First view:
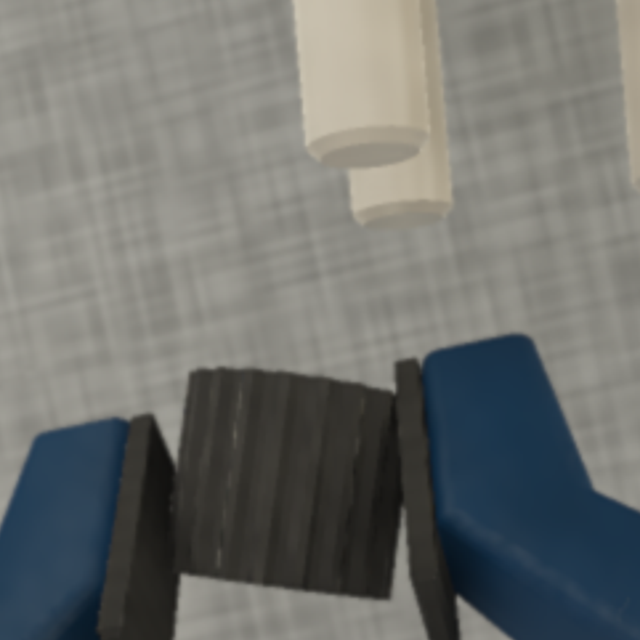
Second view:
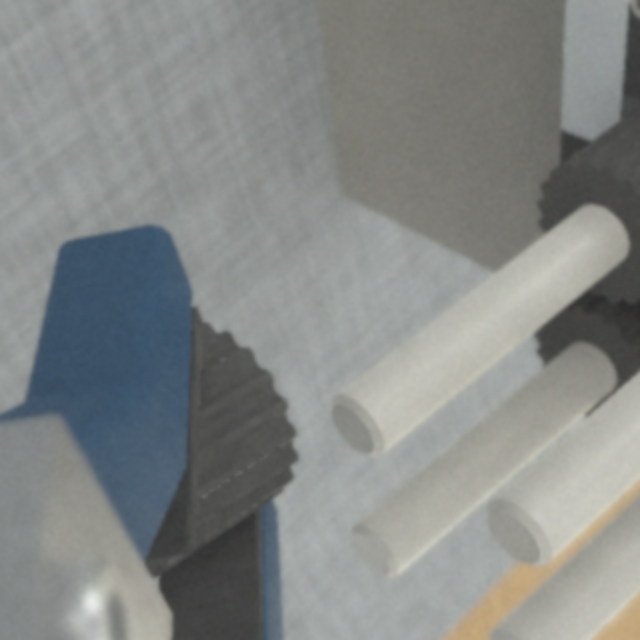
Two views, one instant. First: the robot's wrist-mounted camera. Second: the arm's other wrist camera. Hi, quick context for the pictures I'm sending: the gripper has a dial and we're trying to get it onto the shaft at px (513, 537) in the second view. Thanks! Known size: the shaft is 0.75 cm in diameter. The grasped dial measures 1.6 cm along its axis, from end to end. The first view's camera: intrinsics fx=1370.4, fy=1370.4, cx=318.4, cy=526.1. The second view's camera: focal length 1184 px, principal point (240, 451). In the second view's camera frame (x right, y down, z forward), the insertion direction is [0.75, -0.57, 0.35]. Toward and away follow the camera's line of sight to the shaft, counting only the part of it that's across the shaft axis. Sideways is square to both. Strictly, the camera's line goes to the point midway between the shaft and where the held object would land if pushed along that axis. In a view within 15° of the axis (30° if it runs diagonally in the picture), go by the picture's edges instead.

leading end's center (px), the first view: (302, 389)
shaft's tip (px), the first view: (369, 155)
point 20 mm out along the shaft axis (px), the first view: (397, 485)
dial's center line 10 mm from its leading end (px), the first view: (286, 514)
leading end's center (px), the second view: (227, 411)
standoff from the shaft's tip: 11.5 mm
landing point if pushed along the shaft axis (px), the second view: (316, 346)
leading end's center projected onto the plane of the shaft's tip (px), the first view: (290, 244)
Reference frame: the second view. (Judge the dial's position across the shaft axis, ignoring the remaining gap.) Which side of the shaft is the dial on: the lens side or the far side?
the far side
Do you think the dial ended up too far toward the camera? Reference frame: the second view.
No
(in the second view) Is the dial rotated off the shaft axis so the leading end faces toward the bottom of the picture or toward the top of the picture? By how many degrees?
3.1° down
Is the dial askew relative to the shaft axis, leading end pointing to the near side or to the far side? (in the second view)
far side
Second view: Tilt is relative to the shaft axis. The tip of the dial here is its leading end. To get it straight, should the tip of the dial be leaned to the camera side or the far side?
Lean it 12.3° to the camera side.
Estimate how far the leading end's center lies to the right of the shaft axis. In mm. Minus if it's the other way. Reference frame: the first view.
-5.9
